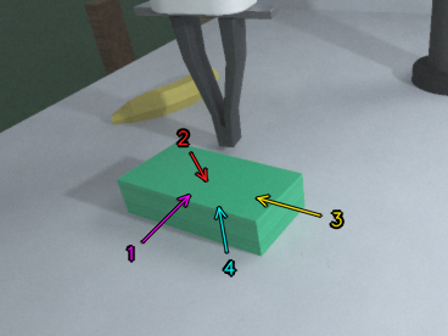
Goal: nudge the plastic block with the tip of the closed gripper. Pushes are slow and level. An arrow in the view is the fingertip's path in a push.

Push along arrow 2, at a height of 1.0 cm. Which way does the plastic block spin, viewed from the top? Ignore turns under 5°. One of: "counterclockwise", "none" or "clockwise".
counterclockwise
